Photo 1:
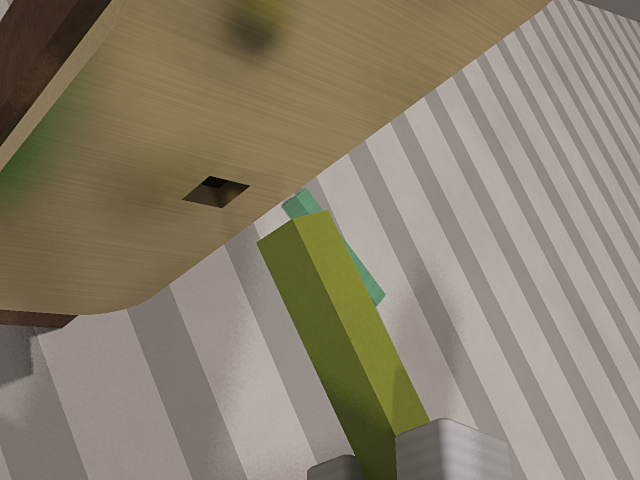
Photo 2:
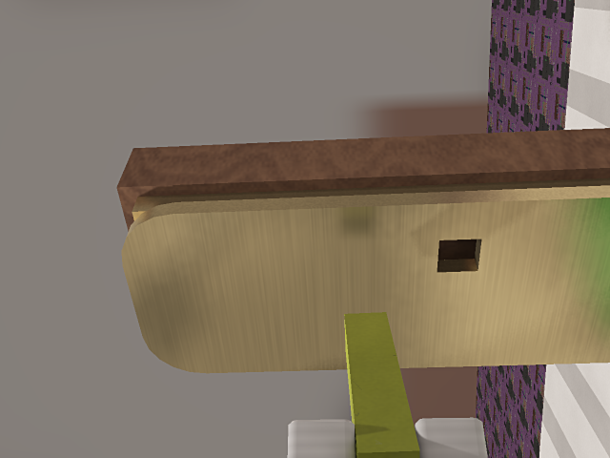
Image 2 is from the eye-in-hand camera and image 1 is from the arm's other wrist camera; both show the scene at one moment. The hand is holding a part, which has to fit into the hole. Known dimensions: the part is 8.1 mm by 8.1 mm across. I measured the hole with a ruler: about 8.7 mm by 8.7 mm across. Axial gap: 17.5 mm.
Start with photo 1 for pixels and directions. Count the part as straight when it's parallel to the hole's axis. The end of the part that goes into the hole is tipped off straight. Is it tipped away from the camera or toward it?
toward

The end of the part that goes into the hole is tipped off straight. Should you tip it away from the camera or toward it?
away

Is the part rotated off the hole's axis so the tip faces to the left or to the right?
left

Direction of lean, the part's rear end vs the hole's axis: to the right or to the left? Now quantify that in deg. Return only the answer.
right, 14 degrees

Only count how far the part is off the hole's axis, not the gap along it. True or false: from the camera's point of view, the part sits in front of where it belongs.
True

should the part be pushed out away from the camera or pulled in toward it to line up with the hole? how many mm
pushed out away from the camera, 17.9 mm

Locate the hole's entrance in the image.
(216, 192)

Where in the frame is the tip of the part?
(292, 226)

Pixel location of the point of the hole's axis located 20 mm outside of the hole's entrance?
(233, 298)

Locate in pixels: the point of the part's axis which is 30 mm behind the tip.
(383, 418)

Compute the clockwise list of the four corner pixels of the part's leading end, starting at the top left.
(256, 242), (292, 218), (328, 209), (292, 232)

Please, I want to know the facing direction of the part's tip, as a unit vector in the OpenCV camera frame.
[-0.43, -0.89, 0.13]

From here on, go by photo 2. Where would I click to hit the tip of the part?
(365, 332)

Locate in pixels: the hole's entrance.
(458, 256)

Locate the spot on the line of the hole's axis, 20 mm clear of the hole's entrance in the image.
(476, 323)

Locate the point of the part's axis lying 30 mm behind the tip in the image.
(379, 415)

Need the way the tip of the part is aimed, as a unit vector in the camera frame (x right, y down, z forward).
[0.02, -0.28, 0.96]

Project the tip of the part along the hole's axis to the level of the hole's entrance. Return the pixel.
(361, 273)

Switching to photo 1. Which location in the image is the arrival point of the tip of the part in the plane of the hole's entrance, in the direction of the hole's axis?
(271, 125)
